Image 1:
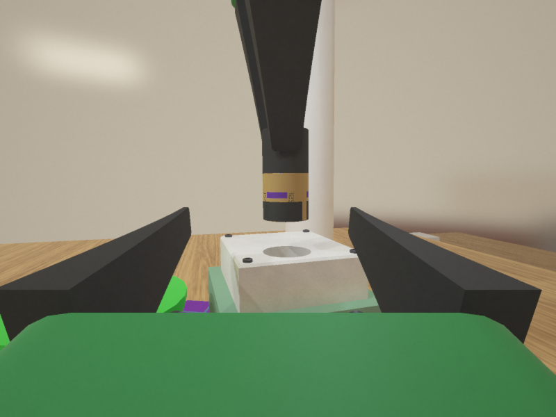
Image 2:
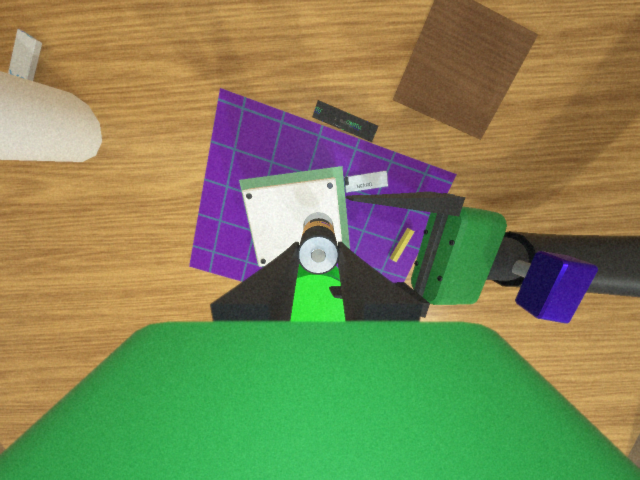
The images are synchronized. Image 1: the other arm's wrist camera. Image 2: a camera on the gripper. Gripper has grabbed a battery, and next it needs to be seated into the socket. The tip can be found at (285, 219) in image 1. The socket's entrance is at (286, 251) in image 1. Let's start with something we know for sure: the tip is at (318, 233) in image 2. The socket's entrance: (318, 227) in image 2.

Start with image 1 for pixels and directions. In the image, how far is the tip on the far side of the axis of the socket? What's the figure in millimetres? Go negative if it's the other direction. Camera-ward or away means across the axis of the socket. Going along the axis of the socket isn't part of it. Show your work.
Image 1: tip at (285, 219), socket at (286, 251)
Image 2: tip at (318, 233), socket at (318, 227)
Let g be the gap along the axis, d the offset away from image 1's camera, and s the offset to the right in image 1
s ≈ -0.5 mm
In image 1 it looks 18.0 mm out along the axis: 0.97 g + 0.24 d = 18.0
In image 2 it looks 0.4 mm across the axis (right is positive): -0.98 d + 0.17 s = 0.4
Solving: g = 18.7 mm, d = -0.5 mm
=> -0.5
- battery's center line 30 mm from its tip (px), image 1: (285, 166)
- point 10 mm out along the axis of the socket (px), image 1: (286, 234)
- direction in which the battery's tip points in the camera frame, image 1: [0.01, 1.00, 0.08]
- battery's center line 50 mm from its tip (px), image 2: (318, 255)
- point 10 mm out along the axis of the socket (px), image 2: (318, 230)
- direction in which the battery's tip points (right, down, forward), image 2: [0.00, -0.29, 0.96]
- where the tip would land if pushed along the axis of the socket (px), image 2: (318, 228)
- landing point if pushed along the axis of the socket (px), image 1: (286, 251)
